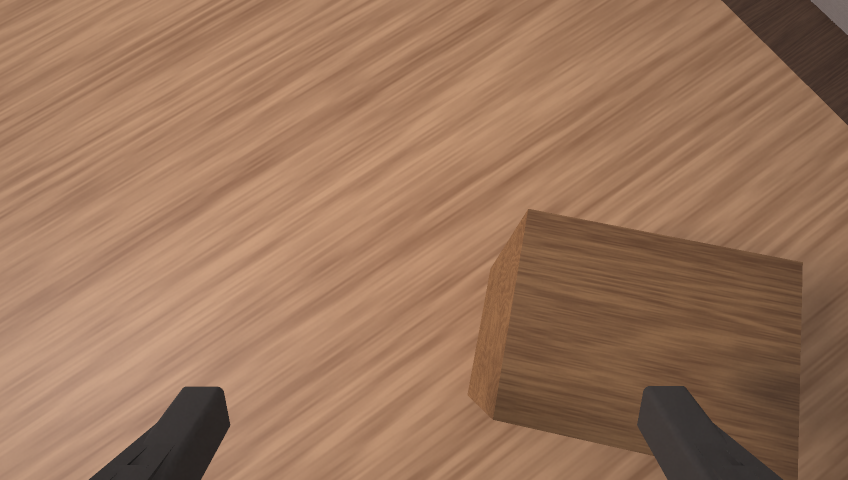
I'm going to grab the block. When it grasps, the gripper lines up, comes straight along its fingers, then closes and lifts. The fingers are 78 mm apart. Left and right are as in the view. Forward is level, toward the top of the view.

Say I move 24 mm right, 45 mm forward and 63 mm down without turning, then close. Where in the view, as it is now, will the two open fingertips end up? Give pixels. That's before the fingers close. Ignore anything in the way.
[387, 251] and [617, 250]

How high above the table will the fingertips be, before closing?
84 mm

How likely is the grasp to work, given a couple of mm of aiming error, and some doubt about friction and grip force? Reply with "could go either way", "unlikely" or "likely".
unlikely
